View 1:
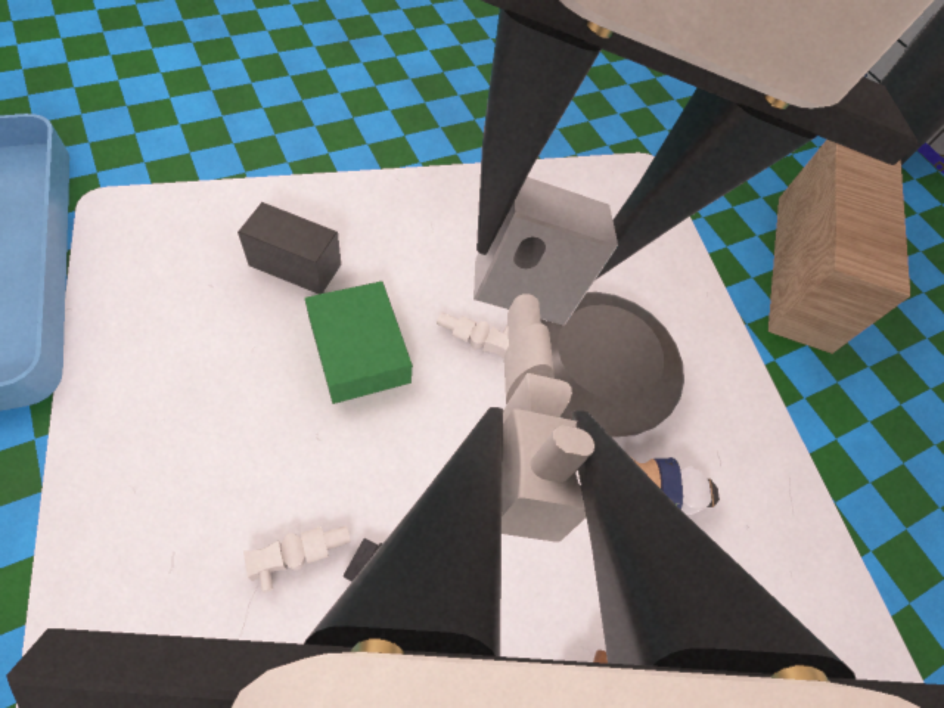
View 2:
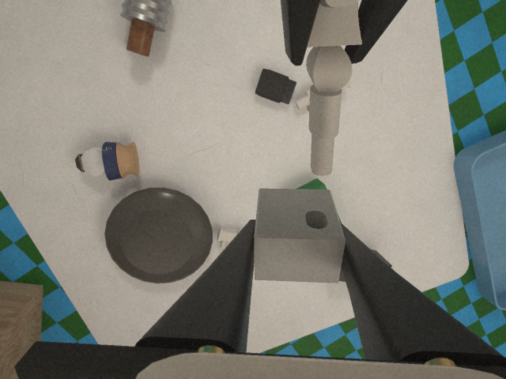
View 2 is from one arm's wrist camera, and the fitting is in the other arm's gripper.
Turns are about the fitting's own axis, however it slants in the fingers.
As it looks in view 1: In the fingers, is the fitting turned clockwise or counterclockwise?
Clockwise
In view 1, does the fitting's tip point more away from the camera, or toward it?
Away
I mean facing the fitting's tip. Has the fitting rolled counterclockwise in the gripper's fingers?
Yes
